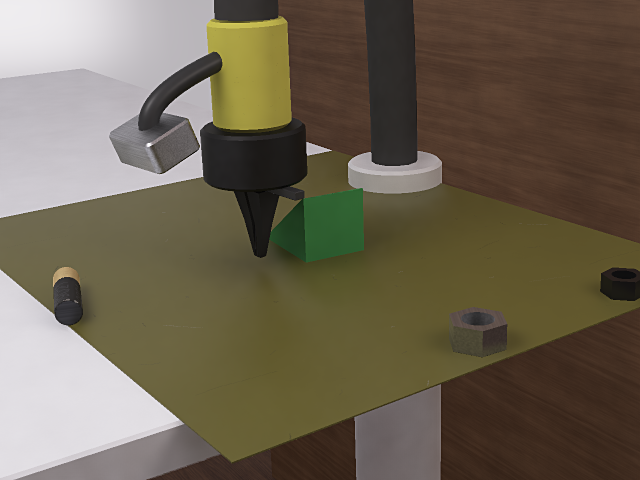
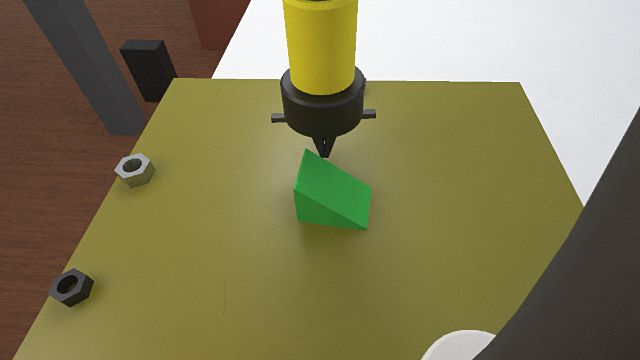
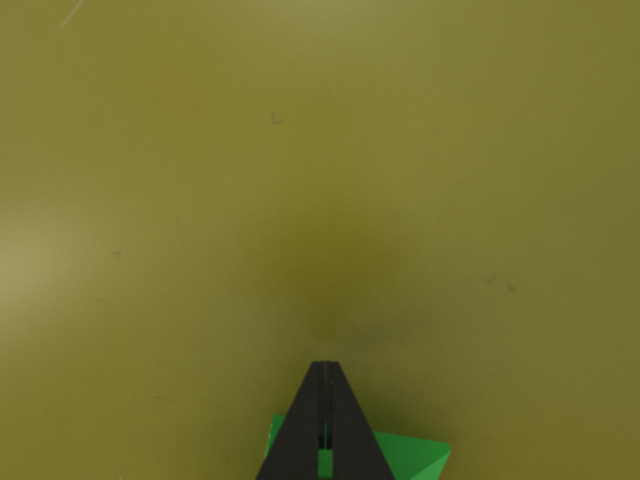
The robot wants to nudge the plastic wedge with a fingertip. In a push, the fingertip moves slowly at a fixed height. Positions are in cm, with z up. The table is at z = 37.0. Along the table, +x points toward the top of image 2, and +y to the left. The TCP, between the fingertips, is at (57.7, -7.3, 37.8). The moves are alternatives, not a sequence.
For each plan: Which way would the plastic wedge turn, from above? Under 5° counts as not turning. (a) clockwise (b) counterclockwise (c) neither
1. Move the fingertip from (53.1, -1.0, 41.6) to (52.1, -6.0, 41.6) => c
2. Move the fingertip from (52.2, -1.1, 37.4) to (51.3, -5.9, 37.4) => b
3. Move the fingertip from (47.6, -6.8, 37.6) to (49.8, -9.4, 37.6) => b
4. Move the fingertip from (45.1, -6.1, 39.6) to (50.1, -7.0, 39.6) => c
